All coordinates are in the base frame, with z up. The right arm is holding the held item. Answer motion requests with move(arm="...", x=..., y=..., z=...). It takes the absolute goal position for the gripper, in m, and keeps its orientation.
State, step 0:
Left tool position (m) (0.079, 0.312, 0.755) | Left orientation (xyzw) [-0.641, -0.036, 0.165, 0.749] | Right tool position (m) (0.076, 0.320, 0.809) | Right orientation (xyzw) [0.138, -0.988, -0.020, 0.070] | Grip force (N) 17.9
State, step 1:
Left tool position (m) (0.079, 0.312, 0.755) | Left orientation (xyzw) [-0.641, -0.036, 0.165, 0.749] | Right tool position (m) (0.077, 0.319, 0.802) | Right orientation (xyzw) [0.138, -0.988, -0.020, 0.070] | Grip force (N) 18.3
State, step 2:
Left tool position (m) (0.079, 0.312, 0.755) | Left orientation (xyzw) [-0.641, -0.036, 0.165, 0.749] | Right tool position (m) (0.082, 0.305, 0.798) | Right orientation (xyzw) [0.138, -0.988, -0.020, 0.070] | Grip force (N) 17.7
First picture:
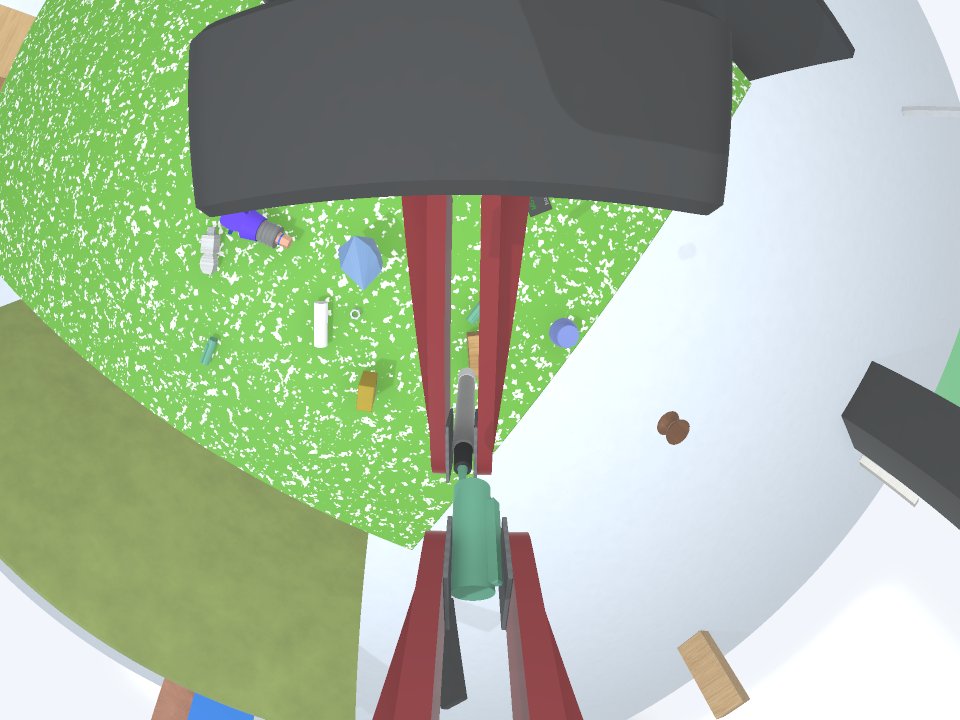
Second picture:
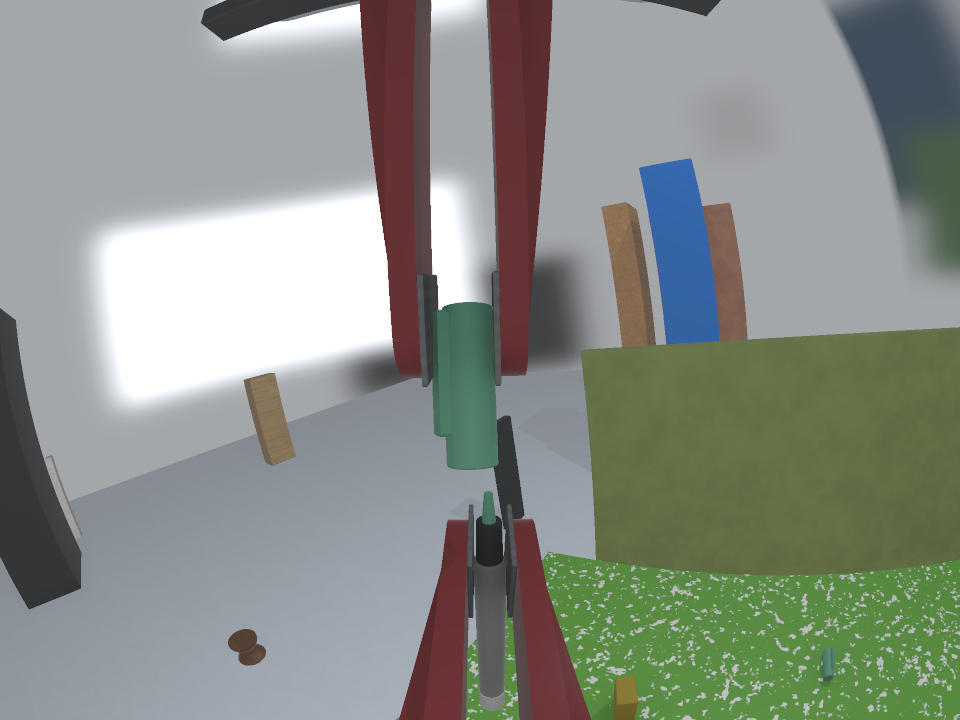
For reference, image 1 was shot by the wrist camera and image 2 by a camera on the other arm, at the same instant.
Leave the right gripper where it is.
move(arm="right", x=0.082, y=0.305, z=0.798)
